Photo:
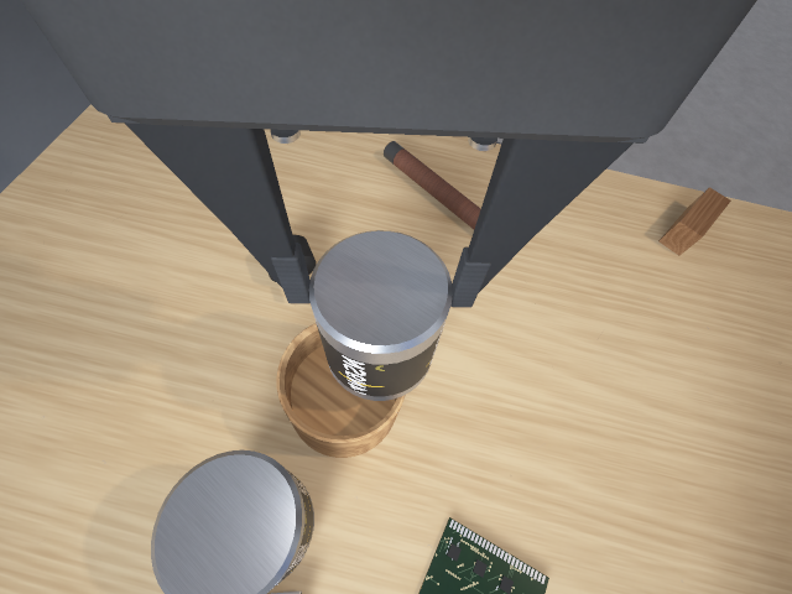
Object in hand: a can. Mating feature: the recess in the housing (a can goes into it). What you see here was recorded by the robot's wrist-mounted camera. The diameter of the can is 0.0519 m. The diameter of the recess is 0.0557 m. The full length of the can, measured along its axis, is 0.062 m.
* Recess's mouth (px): (343,374)
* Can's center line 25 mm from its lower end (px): (380,328)
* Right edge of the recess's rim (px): (401,377)
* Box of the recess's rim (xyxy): [284, 322, 401, 435]
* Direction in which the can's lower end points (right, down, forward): [-0.04, 0.50, 0.87]
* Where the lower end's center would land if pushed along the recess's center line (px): (379,350)
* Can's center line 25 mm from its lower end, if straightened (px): (383,328)
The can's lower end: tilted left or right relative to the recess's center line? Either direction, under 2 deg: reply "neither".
Right
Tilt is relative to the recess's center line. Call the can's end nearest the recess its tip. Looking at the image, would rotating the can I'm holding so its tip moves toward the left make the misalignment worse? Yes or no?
No
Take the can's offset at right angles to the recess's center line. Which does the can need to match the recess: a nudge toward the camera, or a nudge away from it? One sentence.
It needs a nudge toward the camera.
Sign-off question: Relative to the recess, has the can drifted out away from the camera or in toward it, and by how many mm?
Out away from the camera, 13 mm
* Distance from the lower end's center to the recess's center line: 21 mm
